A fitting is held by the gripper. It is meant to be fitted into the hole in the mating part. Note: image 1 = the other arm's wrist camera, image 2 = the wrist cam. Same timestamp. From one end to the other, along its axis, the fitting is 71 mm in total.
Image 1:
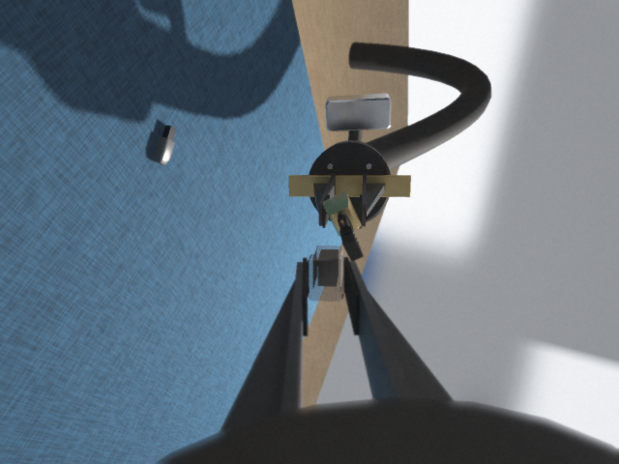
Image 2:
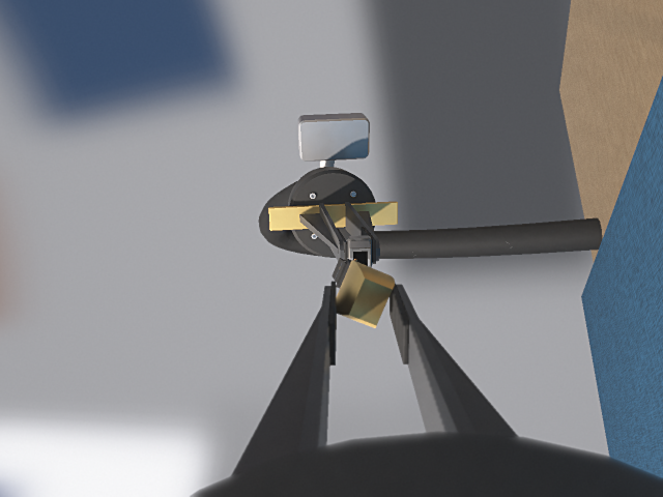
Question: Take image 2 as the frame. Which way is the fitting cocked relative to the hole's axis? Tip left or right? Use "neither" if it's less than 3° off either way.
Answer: Left
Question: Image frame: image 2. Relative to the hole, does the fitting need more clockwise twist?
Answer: No.
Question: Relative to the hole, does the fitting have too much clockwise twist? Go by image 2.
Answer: Yes.
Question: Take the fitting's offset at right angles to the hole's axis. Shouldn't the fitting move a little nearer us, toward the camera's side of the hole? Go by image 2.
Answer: No
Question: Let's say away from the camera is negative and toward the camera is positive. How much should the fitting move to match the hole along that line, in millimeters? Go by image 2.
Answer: -1.1 mm
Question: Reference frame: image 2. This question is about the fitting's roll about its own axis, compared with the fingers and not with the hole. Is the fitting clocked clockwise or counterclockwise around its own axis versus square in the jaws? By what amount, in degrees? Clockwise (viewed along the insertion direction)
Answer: Clockwise, 25°
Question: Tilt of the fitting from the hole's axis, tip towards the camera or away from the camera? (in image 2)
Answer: Away
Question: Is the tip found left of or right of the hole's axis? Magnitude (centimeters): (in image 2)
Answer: Left, 1.01 cm
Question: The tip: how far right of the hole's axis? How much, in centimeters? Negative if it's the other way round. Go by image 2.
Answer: -1.01
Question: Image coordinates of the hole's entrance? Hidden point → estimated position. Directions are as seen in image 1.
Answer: (329,261)
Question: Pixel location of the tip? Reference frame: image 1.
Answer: (353,251)
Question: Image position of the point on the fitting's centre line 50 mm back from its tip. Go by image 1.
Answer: (343,216)
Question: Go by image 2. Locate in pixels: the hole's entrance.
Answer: (360,261)
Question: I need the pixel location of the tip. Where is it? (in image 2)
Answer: (341,269)
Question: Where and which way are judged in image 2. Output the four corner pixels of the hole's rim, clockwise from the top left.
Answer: (353,251), (367,251), (368,271), (353,272)
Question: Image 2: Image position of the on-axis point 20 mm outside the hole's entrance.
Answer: (362,272)
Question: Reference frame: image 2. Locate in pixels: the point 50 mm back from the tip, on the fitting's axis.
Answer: (359,289)
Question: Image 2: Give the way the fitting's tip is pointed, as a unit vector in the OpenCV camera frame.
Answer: [-0.12, -0.13, 0.98]
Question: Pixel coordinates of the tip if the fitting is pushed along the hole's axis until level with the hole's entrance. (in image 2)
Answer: (341,261)
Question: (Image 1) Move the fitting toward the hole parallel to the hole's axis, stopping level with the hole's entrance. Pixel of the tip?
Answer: (352,260)
